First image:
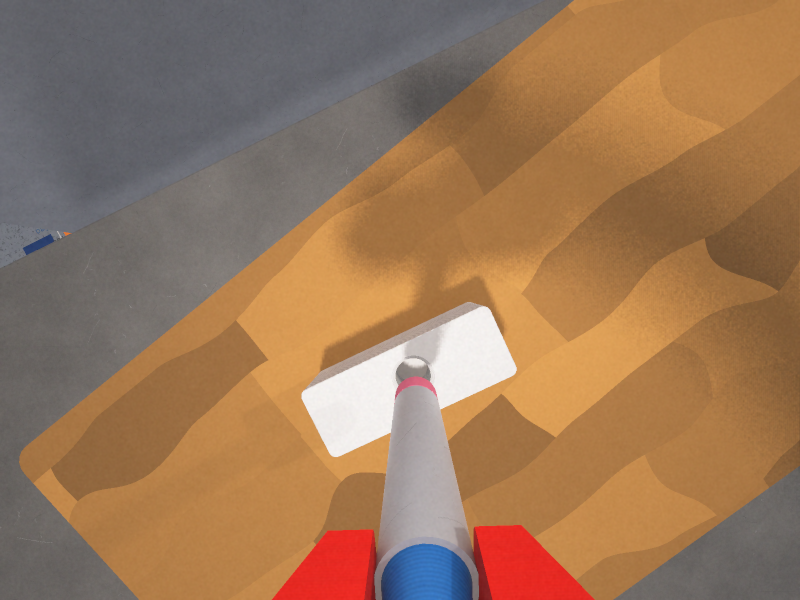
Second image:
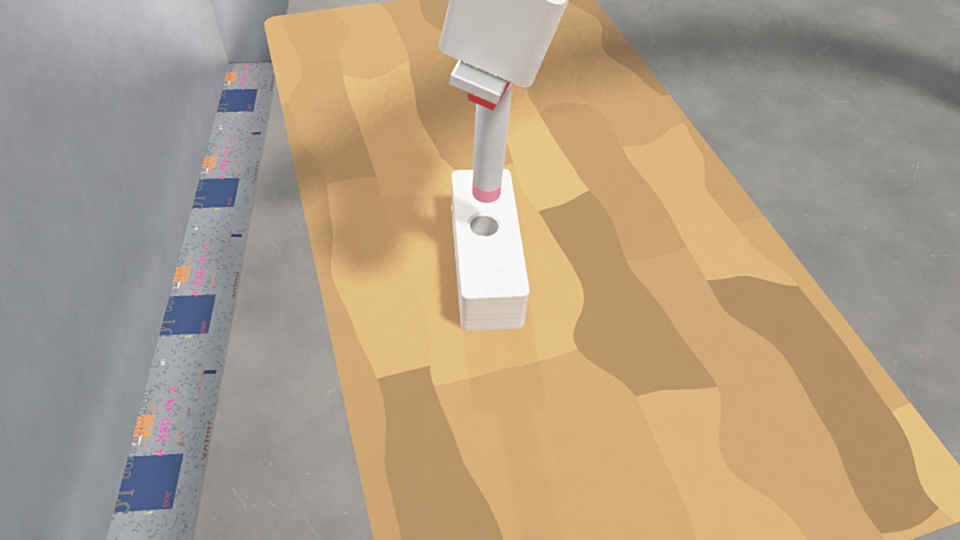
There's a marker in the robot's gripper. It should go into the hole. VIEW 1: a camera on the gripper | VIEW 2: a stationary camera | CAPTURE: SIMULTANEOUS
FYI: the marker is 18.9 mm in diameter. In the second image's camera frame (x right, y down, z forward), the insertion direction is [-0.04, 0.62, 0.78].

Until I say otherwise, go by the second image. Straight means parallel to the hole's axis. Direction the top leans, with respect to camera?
Toward the camera.

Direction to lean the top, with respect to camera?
Away from the camera.
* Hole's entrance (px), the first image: (413, 376)
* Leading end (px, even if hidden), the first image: (415, 396)
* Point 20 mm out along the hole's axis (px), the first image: (415, 389)
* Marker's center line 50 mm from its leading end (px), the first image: (419, 461)
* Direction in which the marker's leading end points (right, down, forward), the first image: [0.02, -0.09, 1.00]
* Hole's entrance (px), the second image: (484, 224)
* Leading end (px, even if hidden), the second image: (486, 193)
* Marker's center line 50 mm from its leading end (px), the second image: (490, 134)
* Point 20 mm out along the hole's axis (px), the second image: (485, 203)
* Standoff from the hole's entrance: 28.8 mm
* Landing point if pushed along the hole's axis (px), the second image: (484, 224)
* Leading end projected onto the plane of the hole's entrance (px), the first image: (413, 376)

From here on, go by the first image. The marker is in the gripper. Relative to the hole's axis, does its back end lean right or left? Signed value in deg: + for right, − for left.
-2

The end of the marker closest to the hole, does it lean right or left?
It leans right.
